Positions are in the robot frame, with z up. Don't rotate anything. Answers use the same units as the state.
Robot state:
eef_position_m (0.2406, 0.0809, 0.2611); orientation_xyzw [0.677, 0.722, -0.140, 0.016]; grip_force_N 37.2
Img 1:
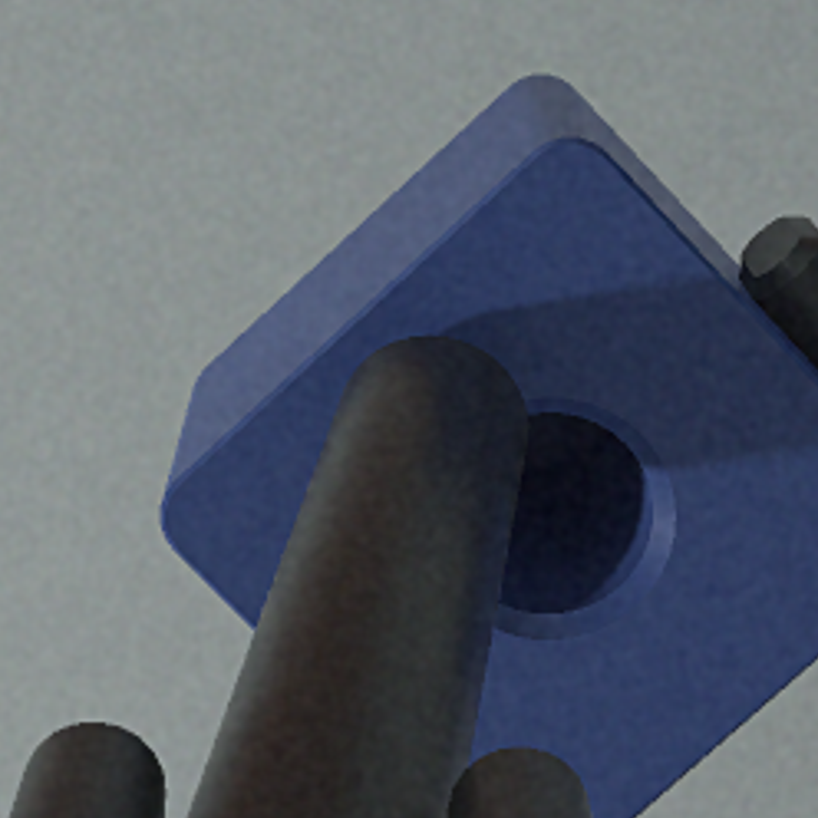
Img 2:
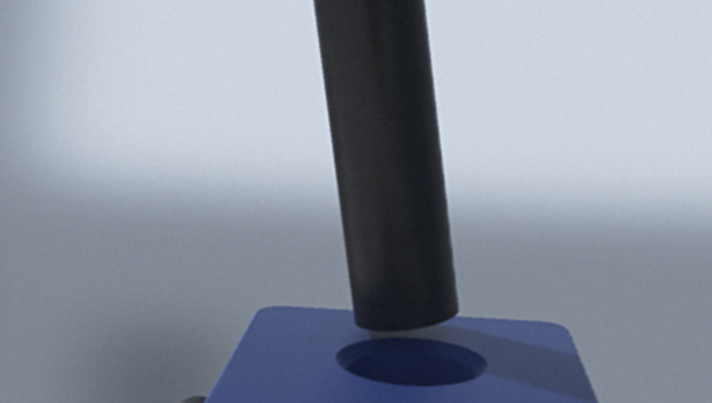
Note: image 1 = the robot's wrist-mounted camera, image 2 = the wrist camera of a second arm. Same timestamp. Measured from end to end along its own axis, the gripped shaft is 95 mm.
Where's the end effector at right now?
(0.2406, 0.0809, 0.2611)

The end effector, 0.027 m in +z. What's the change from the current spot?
(0.0000, 0.0000, 0.0270)
